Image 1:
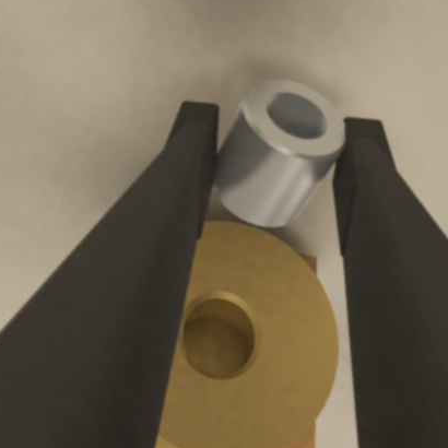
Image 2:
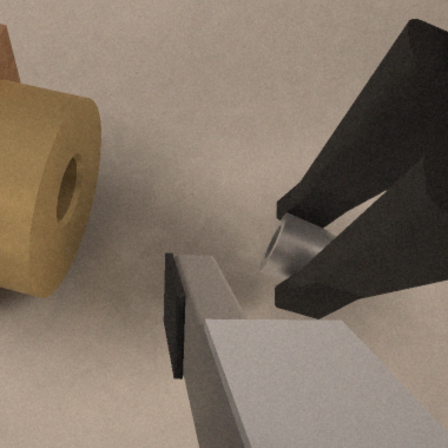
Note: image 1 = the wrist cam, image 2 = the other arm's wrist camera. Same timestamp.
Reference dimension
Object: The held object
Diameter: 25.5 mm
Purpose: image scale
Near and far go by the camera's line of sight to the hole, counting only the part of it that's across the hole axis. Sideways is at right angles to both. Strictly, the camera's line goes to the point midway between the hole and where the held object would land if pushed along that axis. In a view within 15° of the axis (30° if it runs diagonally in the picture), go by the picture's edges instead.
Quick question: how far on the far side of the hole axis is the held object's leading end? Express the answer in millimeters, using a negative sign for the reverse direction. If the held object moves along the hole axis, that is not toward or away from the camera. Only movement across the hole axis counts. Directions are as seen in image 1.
8.3

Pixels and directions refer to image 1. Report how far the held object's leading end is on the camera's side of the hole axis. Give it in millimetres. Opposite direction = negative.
-8.3

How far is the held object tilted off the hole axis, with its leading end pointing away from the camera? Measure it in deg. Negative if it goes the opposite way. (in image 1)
-10.3

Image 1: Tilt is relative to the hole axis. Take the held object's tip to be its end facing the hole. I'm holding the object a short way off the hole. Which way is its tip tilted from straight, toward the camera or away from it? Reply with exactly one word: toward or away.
toward

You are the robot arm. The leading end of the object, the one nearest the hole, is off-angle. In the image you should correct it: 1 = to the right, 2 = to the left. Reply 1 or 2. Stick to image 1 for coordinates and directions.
1

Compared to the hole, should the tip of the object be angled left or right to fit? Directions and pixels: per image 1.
Right.
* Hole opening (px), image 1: [220, 333]
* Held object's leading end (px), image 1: [258, 184]
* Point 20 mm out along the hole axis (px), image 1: [230, 313]
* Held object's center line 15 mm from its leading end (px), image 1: [280, 145]
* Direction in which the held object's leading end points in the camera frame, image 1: [-0.30, 0.72, 0.62]
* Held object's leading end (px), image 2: [272, 241]
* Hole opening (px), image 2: [70, 190]
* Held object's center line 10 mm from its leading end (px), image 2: [296, 252]
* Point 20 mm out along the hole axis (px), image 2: [117, 202]
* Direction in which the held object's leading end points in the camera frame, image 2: [-0.91, -0.41, 0.09]
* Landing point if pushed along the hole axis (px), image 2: [77, 193]
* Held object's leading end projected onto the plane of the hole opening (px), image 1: [209, 301]
